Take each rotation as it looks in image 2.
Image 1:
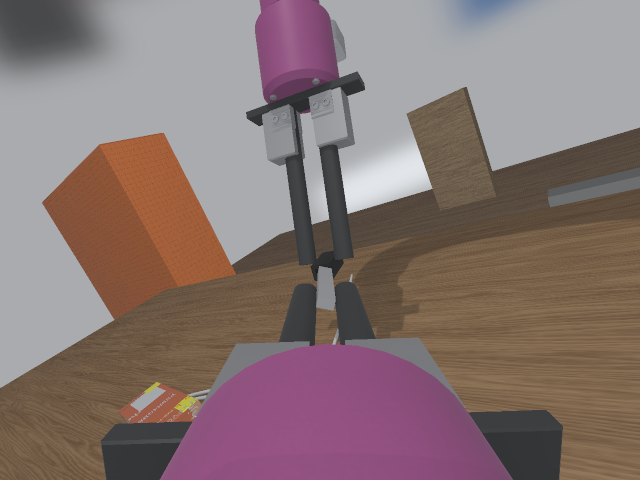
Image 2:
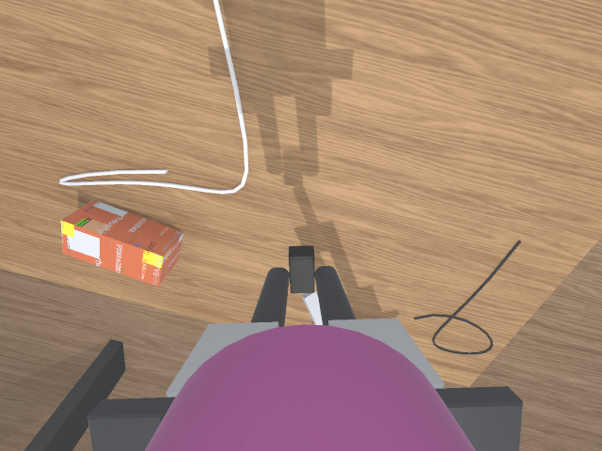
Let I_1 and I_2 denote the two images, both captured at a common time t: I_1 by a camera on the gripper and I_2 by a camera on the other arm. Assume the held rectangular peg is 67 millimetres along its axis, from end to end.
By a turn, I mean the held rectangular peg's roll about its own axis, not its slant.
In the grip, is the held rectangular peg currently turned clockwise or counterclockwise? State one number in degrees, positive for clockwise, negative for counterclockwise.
-13
